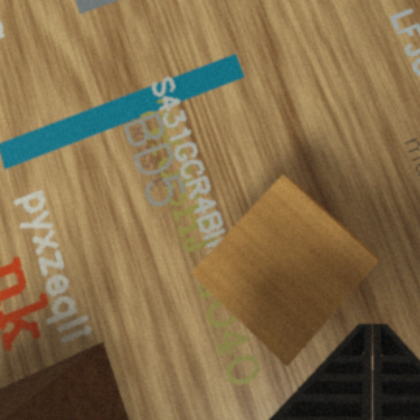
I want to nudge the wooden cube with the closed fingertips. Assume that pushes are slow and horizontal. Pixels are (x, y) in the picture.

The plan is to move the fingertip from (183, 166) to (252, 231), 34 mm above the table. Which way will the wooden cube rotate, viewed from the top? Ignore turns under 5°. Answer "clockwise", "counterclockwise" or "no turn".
no turn
